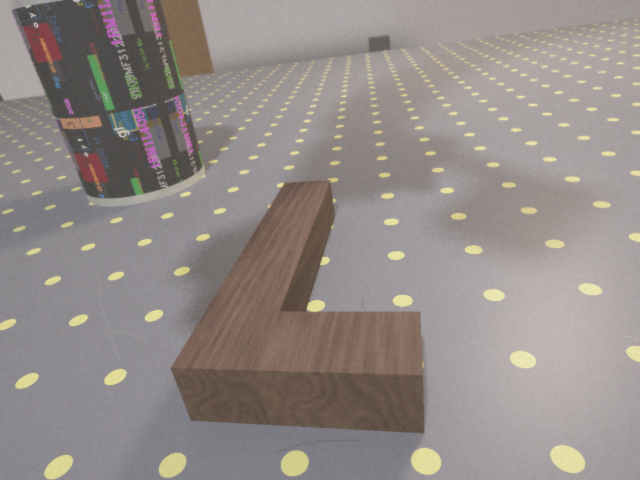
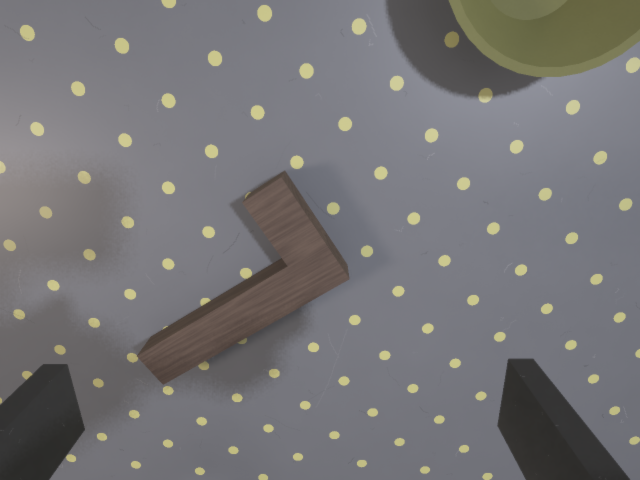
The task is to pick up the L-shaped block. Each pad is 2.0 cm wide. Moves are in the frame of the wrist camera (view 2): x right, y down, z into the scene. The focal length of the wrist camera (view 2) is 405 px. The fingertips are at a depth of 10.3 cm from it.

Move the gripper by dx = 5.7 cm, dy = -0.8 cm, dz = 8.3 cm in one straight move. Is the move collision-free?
Yes
